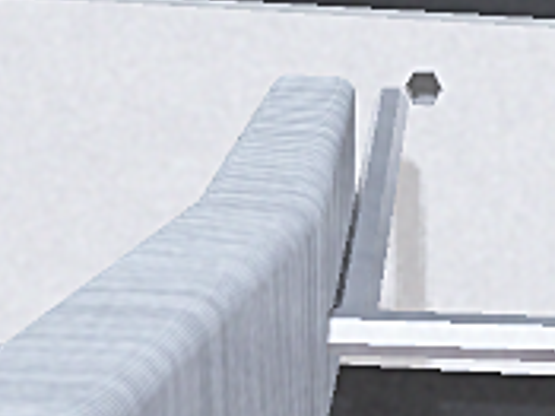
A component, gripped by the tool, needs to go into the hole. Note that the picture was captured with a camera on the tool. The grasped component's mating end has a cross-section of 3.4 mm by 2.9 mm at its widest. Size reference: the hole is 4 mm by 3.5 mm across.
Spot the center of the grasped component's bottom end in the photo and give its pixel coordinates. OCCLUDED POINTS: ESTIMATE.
x=391, y=101
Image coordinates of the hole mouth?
x=423, y=88
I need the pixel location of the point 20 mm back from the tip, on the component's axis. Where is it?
x=377, y=182
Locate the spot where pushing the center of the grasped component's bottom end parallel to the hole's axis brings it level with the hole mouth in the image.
x=398, y=83
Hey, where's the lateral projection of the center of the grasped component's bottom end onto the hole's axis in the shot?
x=418, y=106
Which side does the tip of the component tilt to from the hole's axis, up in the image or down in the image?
Up
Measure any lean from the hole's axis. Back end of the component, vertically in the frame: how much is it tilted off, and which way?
11°, down
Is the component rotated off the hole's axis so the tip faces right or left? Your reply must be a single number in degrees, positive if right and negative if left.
0
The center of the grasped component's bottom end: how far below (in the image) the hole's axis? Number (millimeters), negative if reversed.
-1
